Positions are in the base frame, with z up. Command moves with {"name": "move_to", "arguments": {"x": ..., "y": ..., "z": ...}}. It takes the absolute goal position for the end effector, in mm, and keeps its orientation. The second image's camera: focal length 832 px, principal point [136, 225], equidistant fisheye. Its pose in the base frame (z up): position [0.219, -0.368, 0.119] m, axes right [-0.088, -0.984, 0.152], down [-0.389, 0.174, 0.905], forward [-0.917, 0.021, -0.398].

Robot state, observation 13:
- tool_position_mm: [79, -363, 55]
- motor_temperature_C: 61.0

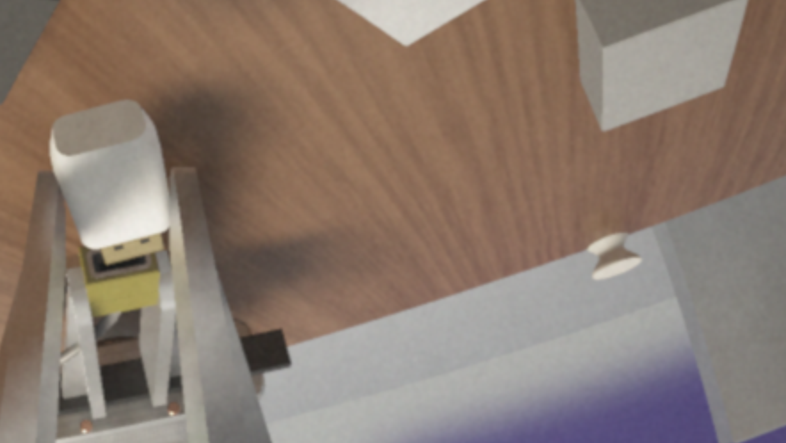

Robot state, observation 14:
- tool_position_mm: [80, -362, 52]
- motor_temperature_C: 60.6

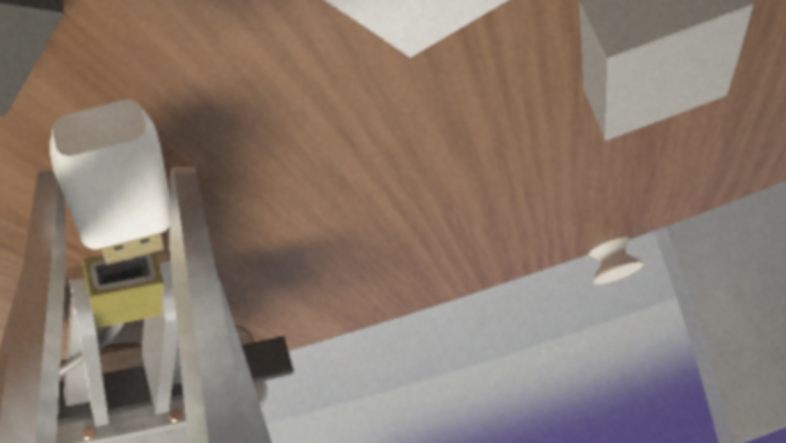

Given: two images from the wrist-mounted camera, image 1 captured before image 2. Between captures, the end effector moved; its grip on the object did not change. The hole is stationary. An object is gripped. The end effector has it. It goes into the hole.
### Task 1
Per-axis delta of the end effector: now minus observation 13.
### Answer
[1, 1, -3]
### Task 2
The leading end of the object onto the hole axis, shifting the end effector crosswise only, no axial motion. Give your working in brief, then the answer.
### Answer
Now at [80, -362, 52]
Move by [0, 1, -8]
x: 80 + 0 = 80
y: -362 + 1 = -361
z: 52 - 8 = 44
Answer: {"name": "move_to", "arguments": {"x": 80, "y": -361, "z": 44}}
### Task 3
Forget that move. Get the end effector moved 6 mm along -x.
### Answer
{"name": "move_to", "arguments": {"x": 74, "y": -362, "z": 52}}
